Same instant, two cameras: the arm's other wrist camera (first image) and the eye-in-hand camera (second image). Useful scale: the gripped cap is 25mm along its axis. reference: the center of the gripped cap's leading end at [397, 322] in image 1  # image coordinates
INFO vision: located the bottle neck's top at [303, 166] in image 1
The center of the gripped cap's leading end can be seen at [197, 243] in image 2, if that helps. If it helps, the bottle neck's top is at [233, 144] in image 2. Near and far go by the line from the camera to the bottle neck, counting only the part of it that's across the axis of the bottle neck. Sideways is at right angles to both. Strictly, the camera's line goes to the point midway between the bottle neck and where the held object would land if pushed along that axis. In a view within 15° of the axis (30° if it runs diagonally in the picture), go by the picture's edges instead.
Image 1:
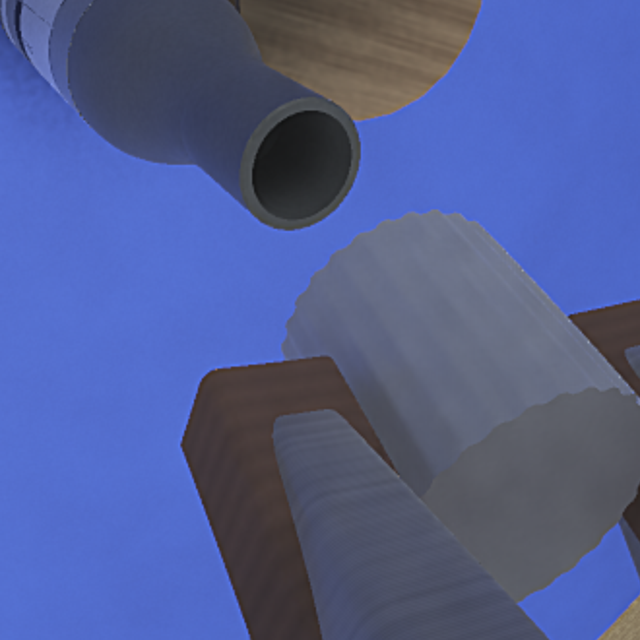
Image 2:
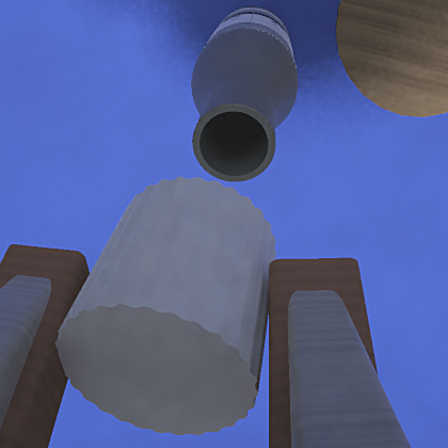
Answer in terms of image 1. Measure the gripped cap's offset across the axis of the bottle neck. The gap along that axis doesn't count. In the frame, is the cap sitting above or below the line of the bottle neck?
Below
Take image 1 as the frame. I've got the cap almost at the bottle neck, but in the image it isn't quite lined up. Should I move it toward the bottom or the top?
top
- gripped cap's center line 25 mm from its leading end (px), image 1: [523, 512]
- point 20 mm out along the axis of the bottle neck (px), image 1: [392, 230]
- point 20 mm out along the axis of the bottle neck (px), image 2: [225, 187]
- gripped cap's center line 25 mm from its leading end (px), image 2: [153, 376]
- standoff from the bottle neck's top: 28.6 mm
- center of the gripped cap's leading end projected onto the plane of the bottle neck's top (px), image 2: [215, 169]
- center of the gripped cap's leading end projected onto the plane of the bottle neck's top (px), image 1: [269, 210]
